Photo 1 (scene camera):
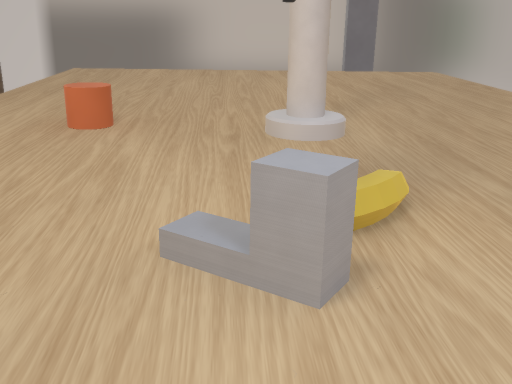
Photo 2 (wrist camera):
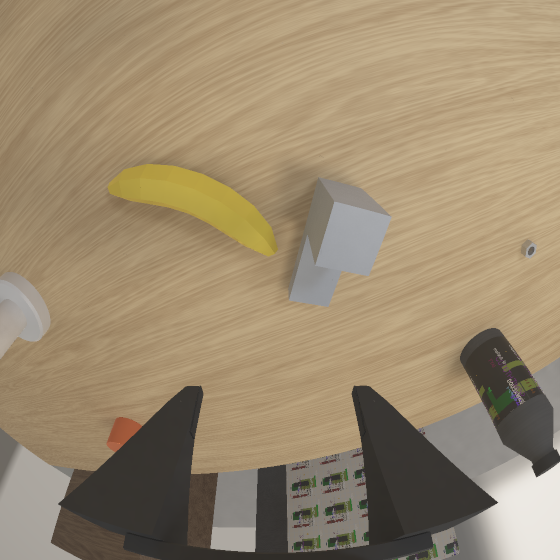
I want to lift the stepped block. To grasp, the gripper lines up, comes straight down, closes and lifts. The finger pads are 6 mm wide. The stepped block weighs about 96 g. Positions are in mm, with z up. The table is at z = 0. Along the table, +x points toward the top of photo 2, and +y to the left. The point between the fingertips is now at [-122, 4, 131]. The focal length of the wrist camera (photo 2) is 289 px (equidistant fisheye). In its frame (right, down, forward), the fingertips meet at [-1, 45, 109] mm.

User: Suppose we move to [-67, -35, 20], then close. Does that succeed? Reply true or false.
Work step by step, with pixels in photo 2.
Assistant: Open fingertips: [290, 183] and [382, 187]
Their height above the table: 20 mm
Way in: clear.
The fingers overlap it by 42 mm from their tips.
Width at the pads: 32 mm
Once gripped, the pads press on it about 5° from head-on.
Weight: about 96 g
Center of mass: [334, 236], 33 mm horizontally from the middle of where it's gripped
The pads can hold that.
Answer: true
